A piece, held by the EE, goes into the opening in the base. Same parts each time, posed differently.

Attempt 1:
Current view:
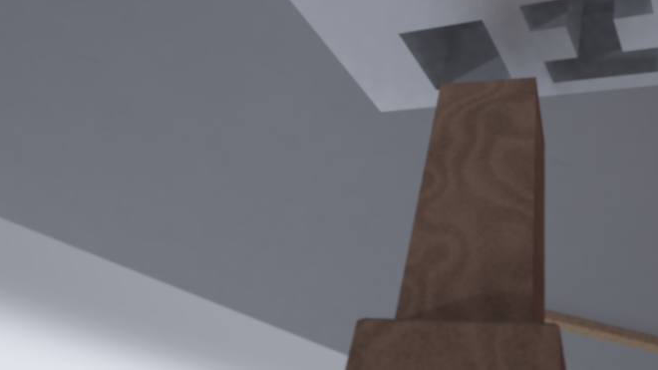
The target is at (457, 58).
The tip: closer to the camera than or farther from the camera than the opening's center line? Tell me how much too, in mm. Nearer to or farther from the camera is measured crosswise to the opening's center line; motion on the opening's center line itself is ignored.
4.1 mm farther

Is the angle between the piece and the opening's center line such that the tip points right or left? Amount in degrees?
4° left

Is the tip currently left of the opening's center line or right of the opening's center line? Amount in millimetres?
14.9 mm right

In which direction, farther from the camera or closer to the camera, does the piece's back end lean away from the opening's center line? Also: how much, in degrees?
10° closer
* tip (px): (494, 114)
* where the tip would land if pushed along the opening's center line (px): (502, 77)

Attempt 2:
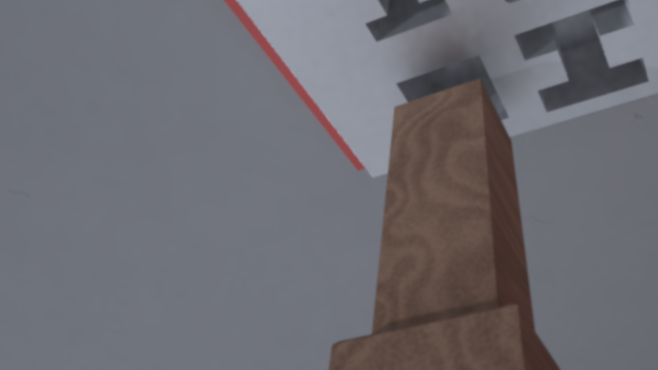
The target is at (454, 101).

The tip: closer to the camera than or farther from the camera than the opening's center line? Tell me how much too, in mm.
0.0 mm

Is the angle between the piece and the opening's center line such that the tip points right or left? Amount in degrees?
0°

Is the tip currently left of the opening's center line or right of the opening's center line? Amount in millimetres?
0.0 mm

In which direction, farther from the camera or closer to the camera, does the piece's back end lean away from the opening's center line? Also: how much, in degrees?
0°
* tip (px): (454, 124)
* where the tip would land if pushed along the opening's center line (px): (454, 101)

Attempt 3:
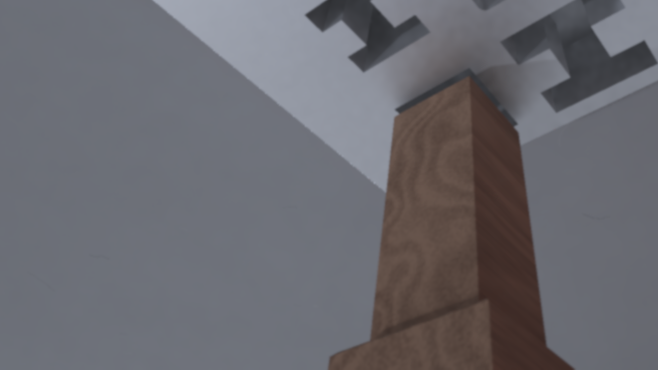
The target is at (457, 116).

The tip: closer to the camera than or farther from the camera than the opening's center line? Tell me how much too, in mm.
0.1 mm farther

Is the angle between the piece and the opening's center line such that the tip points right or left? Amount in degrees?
0°

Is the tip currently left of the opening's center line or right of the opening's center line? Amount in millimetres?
0.1 mm left

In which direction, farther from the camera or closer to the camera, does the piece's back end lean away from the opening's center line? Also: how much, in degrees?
0°
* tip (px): (457, 124)
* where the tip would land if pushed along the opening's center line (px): (457, 117)

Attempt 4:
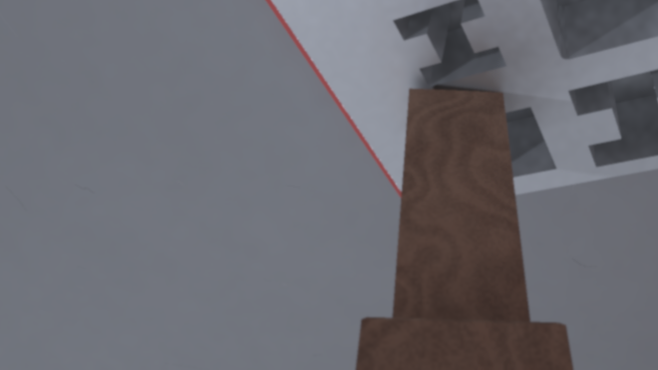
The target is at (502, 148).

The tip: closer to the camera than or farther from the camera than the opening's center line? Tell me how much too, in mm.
9.5 mm closer

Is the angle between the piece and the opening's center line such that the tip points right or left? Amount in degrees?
7° left

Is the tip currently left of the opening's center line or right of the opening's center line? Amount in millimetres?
15.8 mm left

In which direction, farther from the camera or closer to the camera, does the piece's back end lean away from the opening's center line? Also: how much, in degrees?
0°
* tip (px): (453, 124)
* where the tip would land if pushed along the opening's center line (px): (453, 120)

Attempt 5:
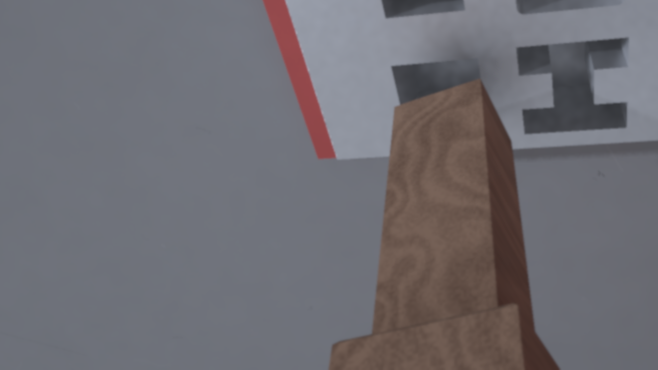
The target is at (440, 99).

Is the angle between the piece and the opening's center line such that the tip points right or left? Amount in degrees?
6° left

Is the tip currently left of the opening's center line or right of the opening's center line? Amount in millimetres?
5.5 mm right

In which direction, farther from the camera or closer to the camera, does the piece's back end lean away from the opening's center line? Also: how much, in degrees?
7° farther
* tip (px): (454, 124)
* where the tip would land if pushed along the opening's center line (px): (457, 100)

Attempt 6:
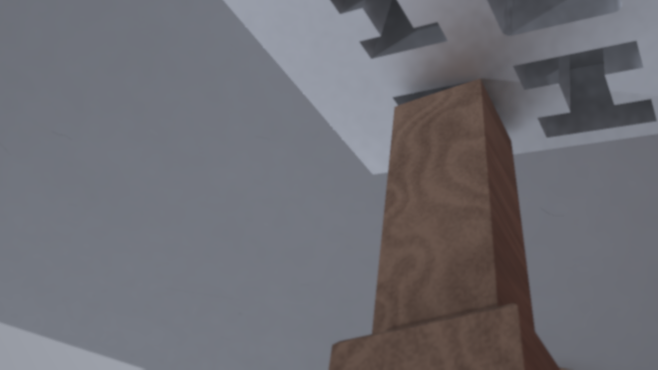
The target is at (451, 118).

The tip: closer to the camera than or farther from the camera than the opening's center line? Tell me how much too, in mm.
1.7 mm closer

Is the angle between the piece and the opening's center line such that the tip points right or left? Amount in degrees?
7° left

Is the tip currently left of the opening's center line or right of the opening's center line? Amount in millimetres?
1.3 mm right

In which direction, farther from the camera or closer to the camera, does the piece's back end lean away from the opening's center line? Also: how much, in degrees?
8° closer
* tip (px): (454, 124)
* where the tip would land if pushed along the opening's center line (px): (455, 115)

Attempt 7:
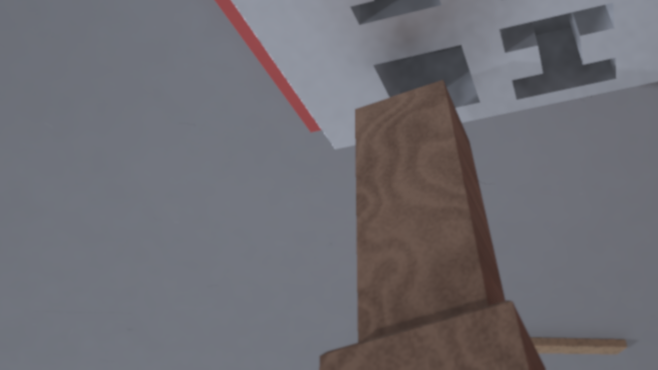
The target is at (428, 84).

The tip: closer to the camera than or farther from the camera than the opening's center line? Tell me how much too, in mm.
2.2 mm farther

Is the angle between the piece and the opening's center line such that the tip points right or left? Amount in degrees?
4° left

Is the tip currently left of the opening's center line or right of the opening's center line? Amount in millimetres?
5.1 mm left

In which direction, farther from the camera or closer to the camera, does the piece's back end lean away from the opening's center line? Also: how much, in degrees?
8° closer
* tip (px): (414, 125)
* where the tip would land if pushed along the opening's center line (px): (413, 90)

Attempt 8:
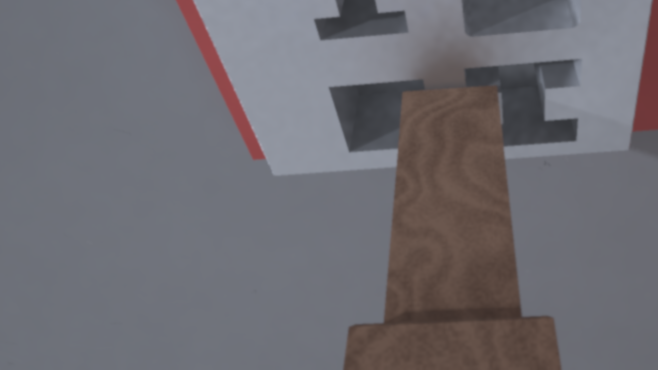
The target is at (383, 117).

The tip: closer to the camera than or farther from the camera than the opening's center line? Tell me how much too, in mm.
0.0 mm

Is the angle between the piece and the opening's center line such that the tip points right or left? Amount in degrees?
0°

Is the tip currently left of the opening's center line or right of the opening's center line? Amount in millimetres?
21.0 mm right

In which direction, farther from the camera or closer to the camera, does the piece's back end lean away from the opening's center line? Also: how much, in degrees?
0°
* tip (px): (453, 122)
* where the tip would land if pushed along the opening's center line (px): (453, 121)
